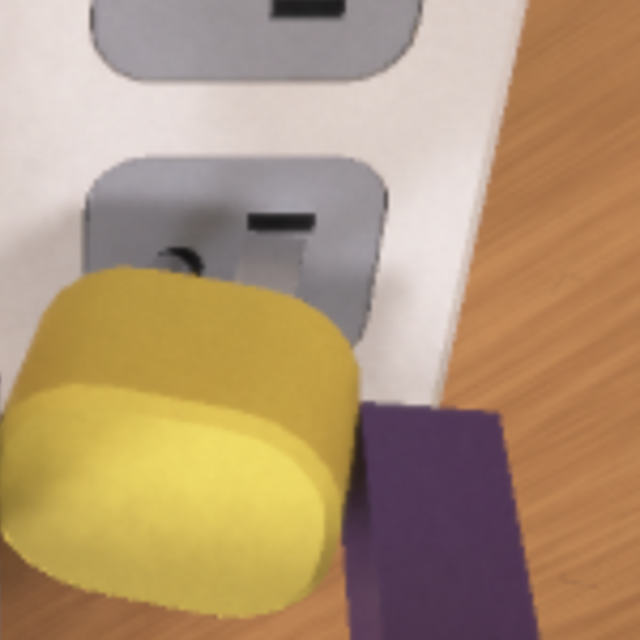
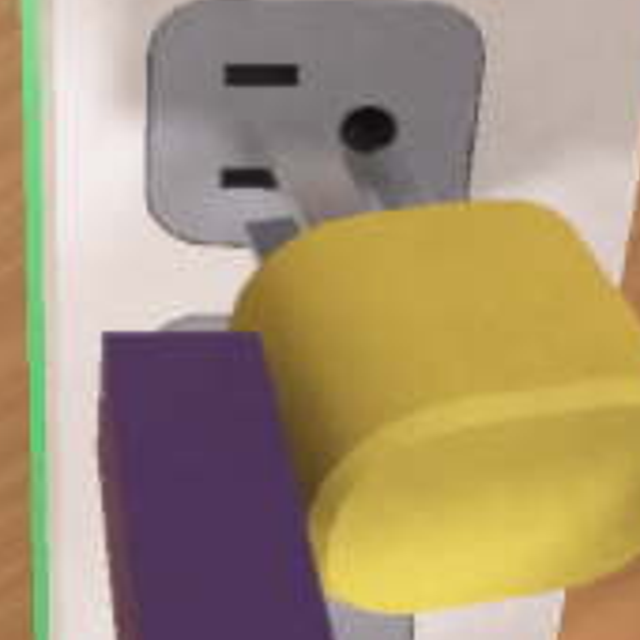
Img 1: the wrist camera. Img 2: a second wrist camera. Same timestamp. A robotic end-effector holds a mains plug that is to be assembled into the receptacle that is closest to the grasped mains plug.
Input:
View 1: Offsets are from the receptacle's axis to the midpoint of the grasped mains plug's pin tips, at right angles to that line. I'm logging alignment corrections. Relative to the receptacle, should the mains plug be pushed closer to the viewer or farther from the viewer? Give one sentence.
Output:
It should be pushed farther from the viewer.
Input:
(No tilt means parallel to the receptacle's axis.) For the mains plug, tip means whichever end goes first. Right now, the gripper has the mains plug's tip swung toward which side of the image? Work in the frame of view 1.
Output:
Right
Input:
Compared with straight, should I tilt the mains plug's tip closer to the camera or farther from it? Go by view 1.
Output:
Closer to the camera.
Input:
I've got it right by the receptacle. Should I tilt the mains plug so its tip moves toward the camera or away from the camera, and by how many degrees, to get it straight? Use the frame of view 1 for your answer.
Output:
Tip toward the camera, 9°
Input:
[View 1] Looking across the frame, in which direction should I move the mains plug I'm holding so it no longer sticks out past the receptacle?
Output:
To the right.
